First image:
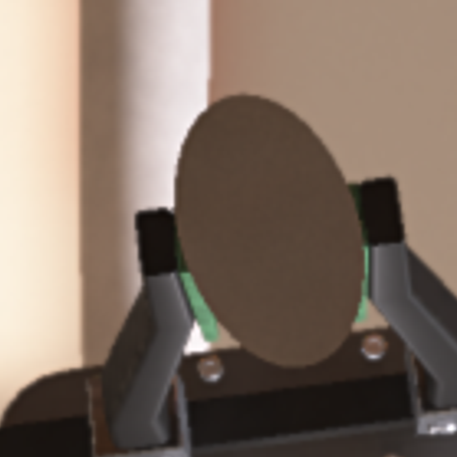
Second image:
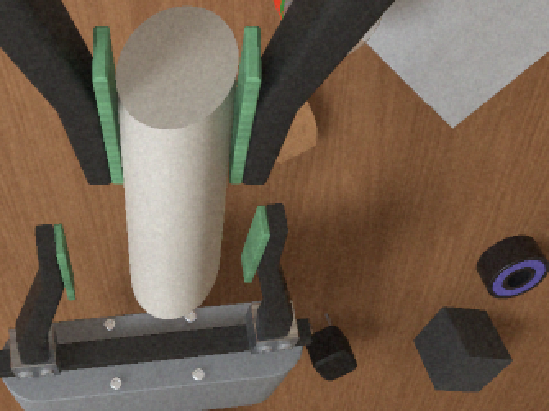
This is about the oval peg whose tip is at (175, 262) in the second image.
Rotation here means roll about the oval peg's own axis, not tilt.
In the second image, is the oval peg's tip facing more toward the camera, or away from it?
Away
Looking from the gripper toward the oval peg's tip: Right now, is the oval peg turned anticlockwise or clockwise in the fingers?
Clockwise
